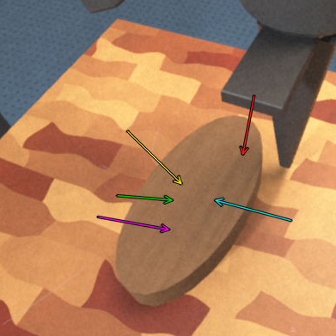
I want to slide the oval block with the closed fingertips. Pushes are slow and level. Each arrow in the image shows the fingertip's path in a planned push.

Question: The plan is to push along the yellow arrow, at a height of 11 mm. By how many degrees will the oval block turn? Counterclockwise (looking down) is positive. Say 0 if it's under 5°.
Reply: 0
